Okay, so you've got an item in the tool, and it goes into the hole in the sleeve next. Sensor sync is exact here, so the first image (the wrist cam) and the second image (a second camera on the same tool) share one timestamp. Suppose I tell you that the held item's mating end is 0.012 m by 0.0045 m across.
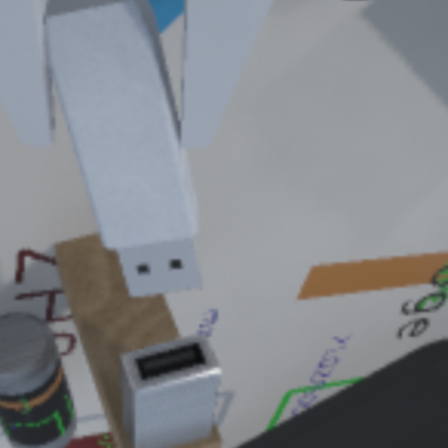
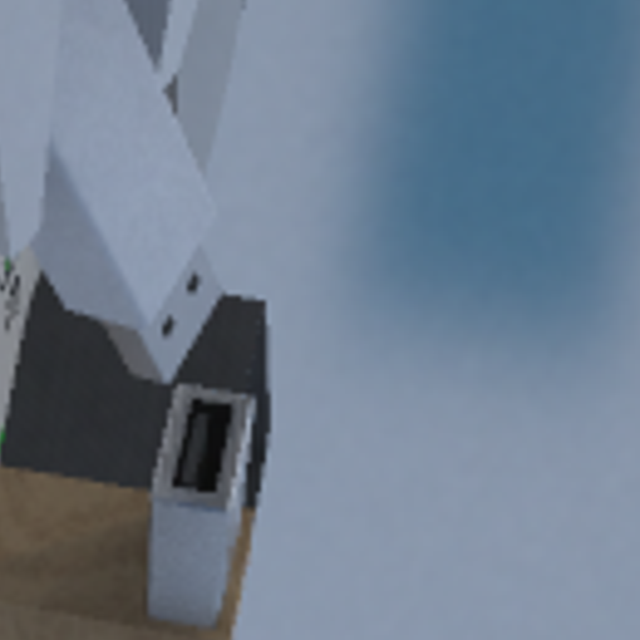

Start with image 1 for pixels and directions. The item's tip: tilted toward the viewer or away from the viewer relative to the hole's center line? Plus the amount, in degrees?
Toward, 13.3°

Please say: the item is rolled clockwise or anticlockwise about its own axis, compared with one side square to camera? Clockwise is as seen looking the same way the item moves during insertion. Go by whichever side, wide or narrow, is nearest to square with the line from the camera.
Clockwise

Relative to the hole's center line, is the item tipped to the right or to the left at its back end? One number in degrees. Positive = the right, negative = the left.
-13.0

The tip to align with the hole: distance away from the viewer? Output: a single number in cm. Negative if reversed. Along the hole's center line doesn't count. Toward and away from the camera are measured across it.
-0.32

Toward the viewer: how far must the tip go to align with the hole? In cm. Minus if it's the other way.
+0.32

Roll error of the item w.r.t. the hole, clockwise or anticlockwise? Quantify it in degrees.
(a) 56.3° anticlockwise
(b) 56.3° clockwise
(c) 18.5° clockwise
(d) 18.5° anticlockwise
c

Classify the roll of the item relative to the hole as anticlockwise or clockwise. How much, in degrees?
Clockwise, 18.5°

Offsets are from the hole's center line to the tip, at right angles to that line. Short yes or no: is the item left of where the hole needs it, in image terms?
Yes

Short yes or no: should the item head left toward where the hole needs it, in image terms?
No
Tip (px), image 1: [166, 285]
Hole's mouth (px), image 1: [170, 361]
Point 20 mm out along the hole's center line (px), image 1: [174, 293]
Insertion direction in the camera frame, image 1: [0.00, 0.47, 0.88]
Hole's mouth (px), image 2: [203, 445]
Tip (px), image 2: [177, 332]
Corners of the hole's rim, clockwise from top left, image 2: [192, 398], [234, 405], [215, 494], [171, 486]
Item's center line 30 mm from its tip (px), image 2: [79, 136]
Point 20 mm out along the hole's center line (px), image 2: [212, 324]
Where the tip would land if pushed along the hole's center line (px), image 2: [172, 440]
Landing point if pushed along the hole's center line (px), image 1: [164, 346]

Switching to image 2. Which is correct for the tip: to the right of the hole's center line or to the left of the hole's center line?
Left

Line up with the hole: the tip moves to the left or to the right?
Right
